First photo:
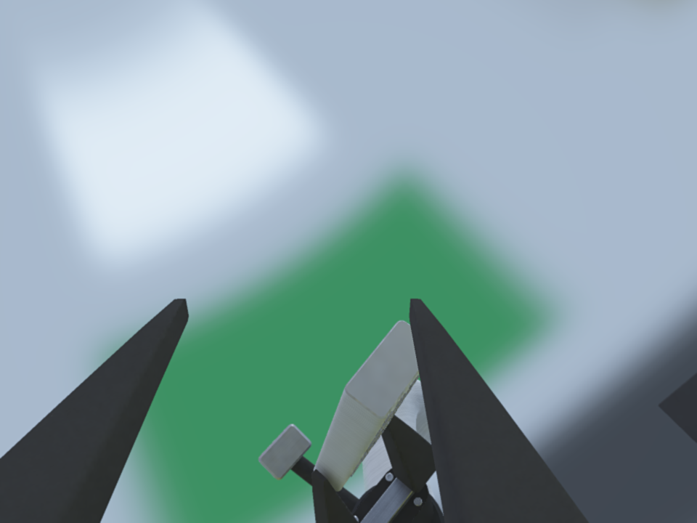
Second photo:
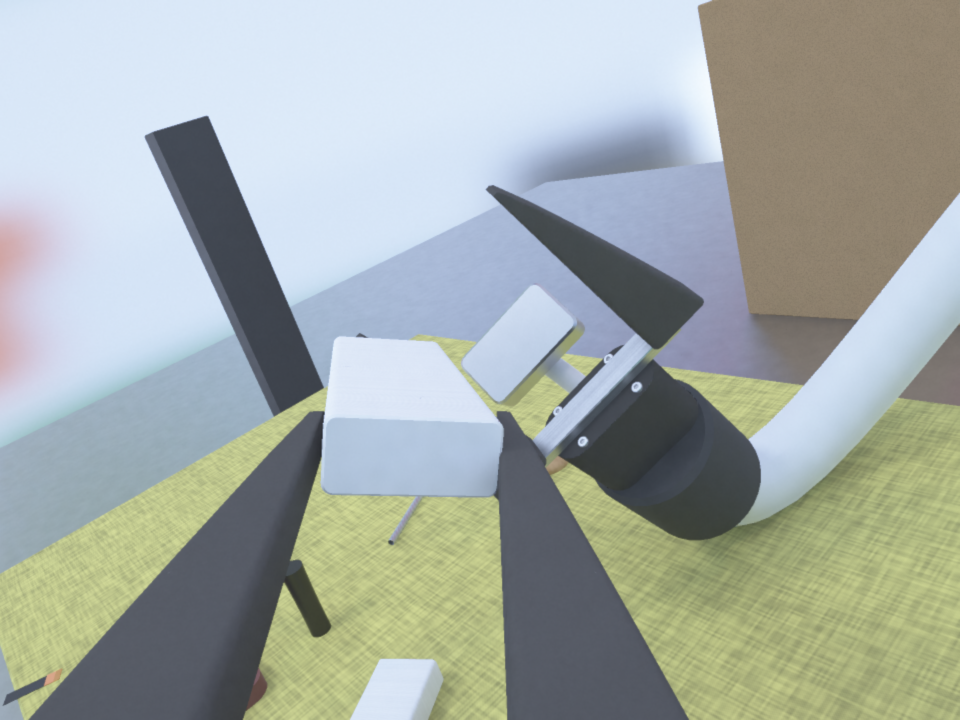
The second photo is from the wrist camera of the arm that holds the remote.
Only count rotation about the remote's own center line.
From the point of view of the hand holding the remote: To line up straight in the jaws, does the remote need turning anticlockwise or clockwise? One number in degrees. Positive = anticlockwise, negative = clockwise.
5
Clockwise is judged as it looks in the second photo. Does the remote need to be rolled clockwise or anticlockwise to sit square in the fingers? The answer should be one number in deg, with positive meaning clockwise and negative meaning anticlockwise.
-5
